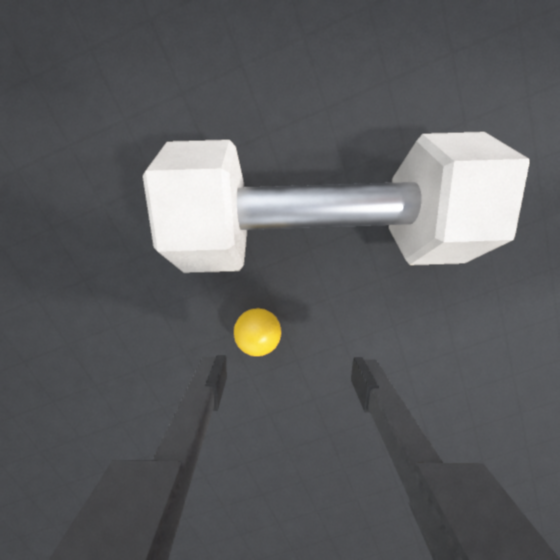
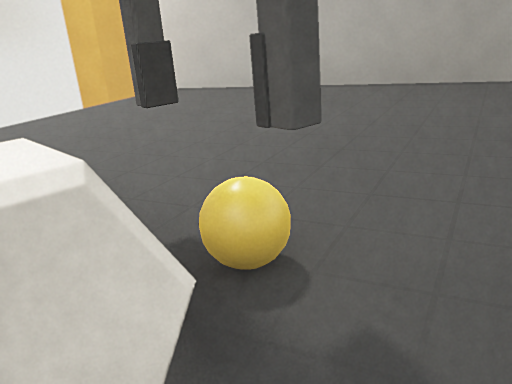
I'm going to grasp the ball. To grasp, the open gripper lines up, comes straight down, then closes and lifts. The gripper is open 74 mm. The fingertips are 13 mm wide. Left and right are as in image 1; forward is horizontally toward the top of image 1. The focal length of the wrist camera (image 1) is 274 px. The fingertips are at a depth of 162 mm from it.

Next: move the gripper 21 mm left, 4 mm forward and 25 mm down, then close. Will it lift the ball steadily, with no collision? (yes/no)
no

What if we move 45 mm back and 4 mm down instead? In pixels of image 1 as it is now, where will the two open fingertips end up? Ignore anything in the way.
[231, 424] and [345, 425]

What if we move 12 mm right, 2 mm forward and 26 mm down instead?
[251, 342] and [359, 343]
